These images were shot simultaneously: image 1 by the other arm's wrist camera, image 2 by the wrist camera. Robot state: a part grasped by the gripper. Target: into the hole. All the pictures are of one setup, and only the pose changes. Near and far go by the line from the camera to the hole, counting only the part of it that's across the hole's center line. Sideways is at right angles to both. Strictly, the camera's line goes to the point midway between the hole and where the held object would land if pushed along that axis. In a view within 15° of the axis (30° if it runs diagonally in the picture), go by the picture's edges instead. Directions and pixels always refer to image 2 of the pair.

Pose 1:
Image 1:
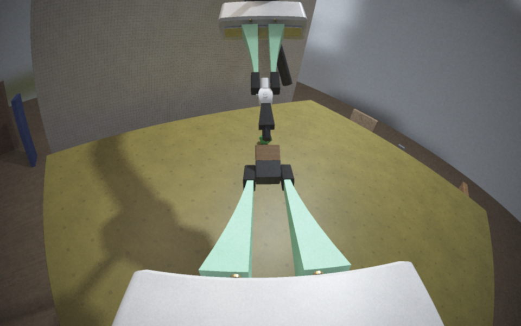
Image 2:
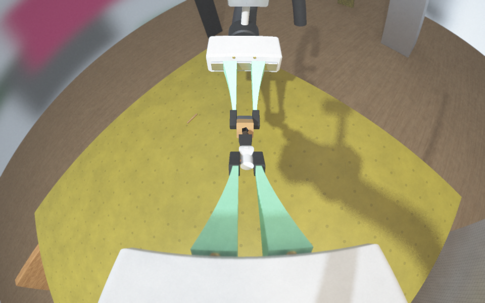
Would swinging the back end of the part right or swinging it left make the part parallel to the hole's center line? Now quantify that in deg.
0.0°

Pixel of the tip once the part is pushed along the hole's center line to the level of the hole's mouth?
(245, 130)

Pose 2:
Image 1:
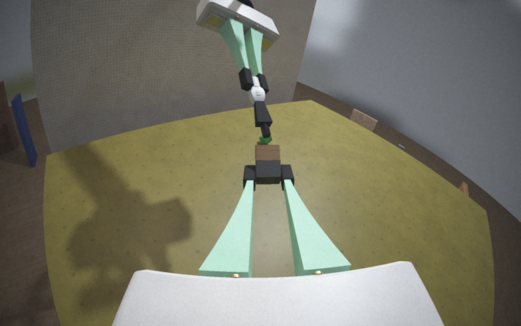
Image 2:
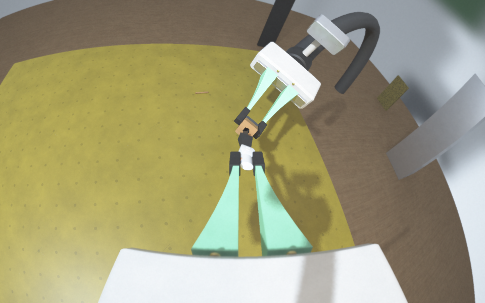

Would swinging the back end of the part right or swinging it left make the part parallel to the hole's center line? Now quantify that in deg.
9.5° left

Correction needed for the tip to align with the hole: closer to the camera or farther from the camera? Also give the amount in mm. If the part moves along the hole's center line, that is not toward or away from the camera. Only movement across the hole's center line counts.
0 mm

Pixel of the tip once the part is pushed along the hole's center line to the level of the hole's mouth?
(246, 130)

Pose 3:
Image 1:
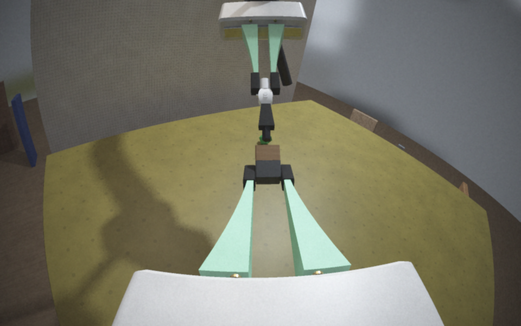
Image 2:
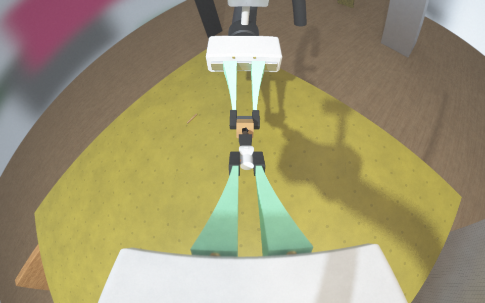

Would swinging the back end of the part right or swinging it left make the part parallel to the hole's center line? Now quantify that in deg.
0.0°

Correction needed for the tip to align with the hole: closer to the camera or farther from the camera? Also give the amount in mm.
0 mm

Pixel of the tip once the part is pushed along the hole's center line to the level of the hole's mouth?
(245, 130)

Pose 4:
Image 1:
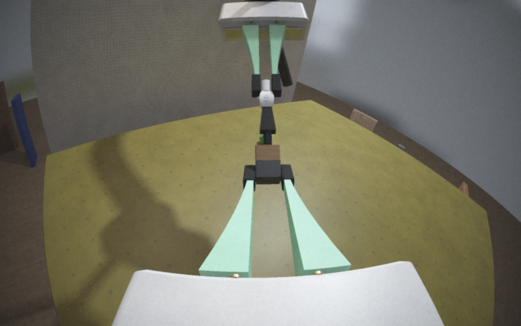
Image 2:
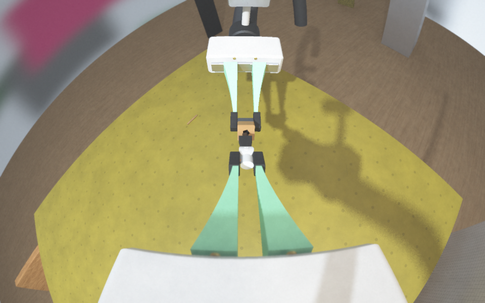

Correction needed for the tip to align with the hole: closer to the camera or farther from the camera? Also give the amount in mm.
1 mm closer

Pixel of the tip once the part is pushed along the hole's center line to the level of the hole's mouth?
(245, 133)

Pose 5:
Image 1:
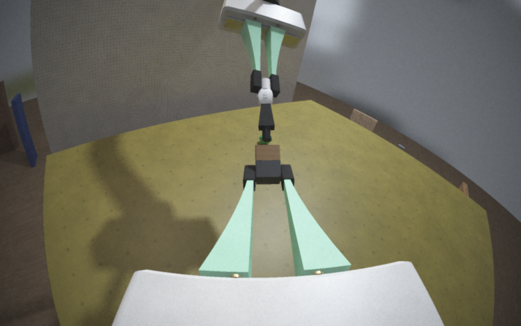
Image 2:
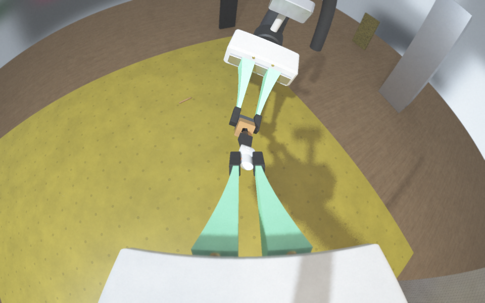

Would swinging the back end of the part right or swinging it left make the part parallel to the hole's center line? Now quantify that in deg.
0.0°

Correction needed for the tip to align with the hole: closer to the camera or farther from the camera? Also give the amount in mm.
0 mm

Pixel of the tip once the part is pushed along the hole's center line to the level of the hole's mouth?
(244, 130)

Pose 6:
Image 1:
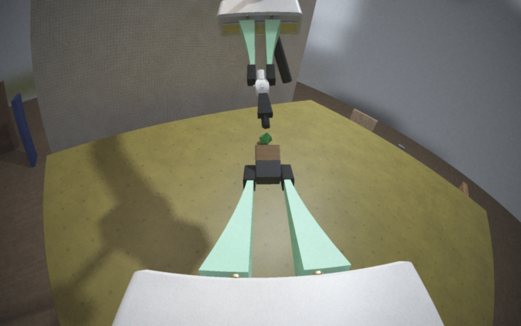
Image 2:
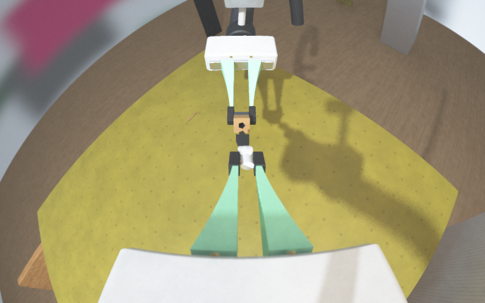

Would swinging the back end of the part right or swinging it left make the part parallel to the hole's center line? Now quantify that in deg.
3.4° left

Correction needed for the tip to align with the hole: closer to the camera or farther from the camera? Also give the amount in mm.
1 mm closer

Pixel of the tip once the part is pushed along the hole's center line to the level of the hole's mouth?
(241, 126)
